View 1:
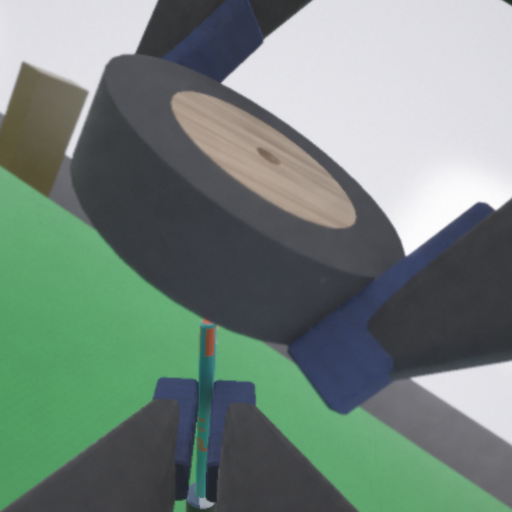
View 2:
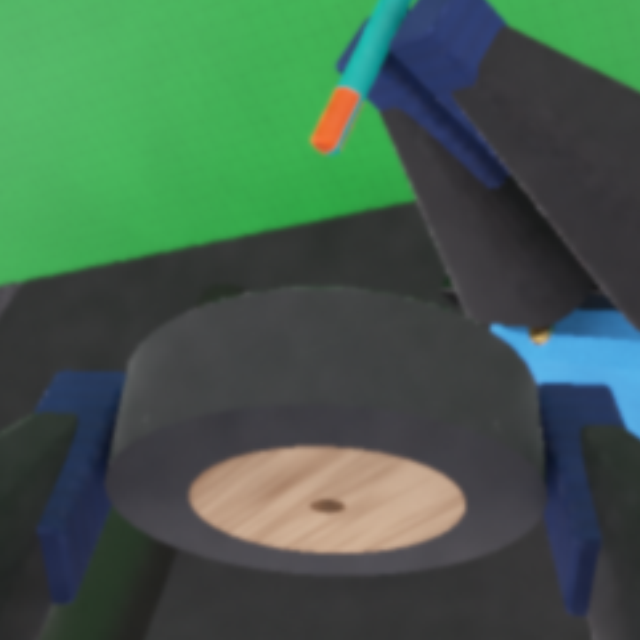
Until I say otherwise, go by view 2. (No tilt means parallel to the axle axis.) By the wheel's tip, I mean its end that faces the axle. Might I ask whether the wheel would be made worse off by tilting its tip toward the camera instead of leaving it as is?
No

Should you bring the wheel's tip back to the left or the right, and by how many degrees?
The right, 17°

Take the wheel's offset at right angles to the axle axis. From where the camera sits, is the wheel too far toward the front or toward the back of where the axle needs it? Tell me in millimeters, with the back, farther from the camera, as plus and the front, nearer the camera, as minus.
+5.1 mm

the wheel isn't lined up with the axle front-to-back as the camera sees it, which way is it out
back, away from the camera

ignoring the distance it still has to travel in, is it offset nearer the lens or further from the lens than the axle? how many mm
further from the lens, 5.1 mm

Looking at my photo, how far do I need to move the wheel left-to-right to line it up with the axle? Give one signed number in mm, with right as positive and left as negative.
-14.3 mm
